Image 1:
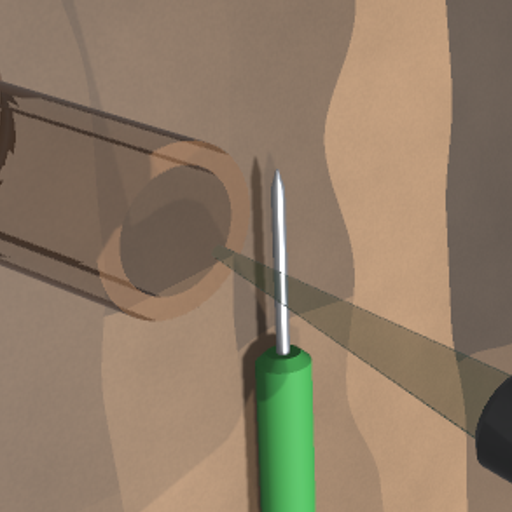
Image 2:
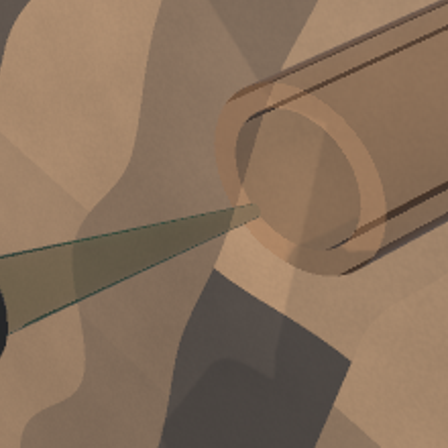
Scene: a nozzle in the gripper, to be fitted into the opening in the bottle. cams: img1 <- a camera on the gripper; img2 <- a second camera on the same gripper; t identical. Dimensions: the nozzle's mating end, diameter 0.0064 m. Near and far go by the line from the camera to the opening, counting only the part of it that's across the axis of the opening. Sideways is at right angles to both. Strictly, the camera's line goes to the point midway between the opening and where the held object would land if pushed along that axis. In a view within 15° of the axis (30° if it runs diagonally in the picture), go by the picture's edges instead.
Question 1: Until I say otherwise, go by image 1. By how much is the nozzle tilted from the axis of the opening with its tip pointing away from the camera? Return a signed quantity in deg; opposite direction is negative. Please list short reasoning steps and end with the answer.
Tip at (216, 250)
30 mm back along its center line: (459, 387)
If it were straight, that would be at (462, 335)
The difference has a component of 20.4 px further from the camera
At about 6.42 px/mm, that's 20.4 / 6.42 = 3.2 mm
Its back end leans asin(3.2 / 30) = 6° that way, so its tip points nearer to the camera
=> -6

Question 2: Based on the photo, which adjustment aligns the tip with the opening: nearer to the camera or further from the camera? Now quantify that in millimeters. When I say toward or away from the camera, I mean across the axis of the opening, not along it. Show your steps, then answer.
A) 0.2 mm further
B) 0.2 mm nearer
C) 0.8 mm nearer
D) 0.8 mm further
Image 1: tip at (216, 250), opening at (177, 231)
Image 2: tip at (254, 210), opening at (295, 179)
Let g be the gap along the axis, d the offset away from image 1's camera, and s the offset downward in image 1
s ≈ 0.6 mm
In image 1 it looks 4.0 mm out along the axis: 0.7 g + 0.72 d = 4.0
In image 2 it looks 0.9 mm across the axis (down is positive): -0.99 d + 0.12 s = 0.9
Solving: g = 6.6 mm, d = -0.8 mm
=> D

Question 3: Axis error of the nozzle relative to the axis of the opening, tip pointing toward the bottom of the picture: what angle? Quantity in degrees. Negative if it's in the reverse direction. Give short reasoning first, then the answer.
Tip at (216, 250)
30 mm back along its center line: (459, 387)
If it were straight, that would be at (462, 335)
The difference has a component of 50.8 px toward the bottom of the picture
At about 11.66 px/mm, that's 50.8 / 11.66 = 4.4 mm
Its back end leans asin(4.4 / 30) = 8° that way, so its tip points toward the top of the picture
=> -8

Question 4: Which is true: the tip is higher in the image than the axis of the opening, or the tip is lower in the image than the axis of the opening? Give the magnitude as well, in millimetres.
0.6 mm lower
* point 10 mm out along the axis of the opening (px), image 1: (250, 256)
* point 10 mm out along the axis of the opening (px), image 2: (218, 216)
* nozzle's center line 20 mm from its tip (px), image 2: (101, 261)
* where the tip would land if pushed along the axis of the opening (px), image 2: (304, 186)
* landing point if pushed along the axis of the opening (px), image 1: (169, 234)
